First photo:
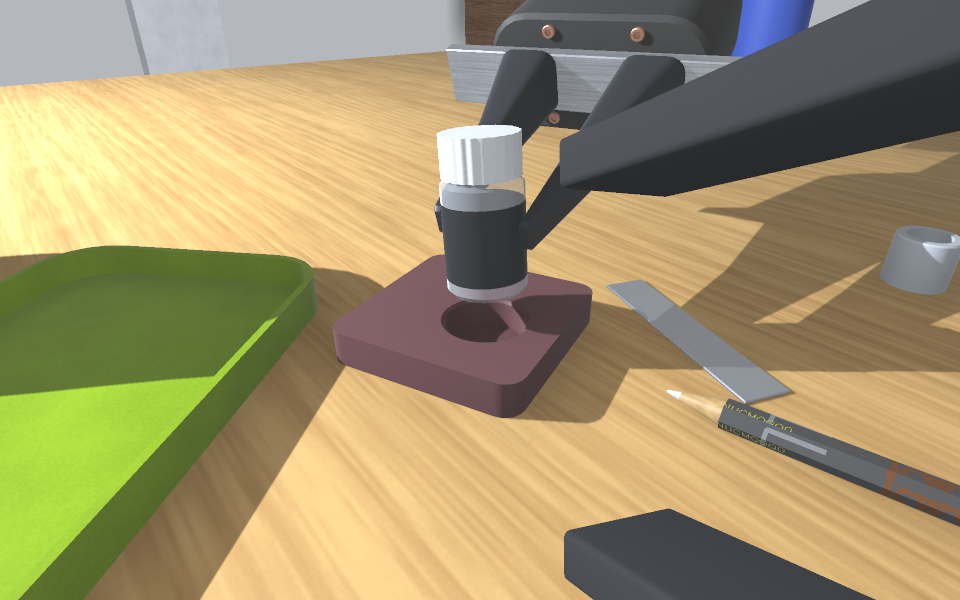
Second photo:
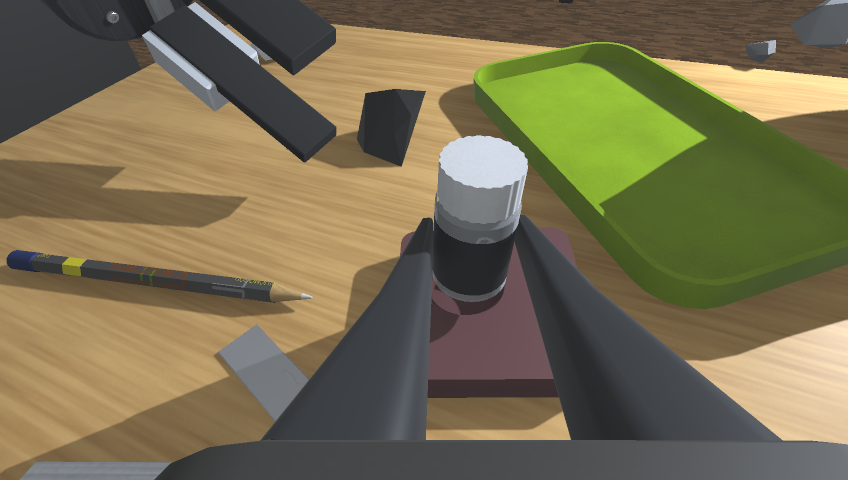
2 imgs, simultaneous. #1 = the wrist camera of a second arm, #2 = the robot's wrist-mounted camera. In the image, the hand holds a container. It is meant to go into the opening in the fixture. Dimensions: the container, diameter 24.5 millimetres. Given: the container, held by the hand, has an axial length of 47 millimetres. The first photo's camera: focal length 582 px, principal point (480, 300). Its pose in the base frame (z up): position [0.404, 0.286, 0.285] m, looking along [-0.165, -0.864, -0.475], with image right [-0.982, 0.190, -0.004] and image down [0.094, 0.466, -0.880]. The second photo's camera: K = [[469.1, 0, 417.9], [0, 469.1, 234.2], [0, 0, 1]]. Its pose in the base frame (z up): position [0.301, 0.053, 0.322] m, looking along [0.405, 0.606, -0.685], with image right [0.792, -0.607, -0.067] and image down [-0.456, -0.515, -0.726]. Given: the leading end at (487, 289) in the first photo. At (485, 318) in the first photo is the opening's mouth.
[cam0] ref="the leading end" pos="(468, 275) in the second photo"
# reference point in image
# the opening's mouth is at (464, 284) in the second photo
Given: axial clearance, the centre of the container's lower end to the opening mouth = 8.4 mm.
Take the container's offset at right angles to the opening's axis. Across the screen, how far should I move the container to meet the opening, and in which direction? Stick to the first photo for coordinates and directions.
0.8 mm to the left
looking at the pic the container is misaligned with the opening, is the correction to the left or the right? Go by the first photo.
to the left
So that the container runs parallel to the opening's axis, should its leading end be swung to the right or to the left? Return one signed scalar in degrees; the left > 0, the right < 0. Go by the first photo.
3
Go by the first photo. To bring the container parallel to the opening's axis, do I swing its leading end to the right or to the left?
Left
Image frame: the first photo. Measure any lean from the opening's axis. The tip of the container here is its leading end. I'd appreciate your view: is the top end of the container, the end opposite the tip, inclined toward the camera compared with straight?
No
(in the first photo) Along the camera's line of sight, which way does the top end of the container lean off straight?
Away from the camera
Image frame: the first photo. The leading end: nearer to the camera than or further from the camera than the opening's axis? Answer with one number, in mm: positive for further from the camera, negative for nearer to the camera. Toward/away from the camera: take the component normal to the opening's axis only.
3.7
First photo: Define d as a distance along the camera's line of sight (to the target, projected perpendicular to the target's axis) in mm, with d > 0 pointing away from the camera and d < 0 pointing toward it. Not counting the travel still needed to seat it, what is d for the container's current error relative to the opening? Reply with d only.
3.7
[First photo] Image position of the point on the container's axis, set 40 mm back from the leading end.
(480, 157)
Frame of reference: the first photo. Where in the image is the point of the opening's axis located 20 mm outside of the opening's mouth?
(485, 259)
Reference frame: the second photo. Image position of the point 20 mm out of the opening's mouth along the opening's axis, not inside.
(465, 243)
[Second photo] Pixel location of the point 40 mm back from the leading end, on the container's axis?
(480, 181)
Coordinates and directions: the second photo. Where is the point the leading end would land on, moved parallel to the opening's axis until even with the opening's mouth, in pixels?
(468, 291)
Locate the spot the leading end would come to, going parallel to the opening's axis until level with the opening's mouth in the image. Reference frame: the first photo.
(487, 312)
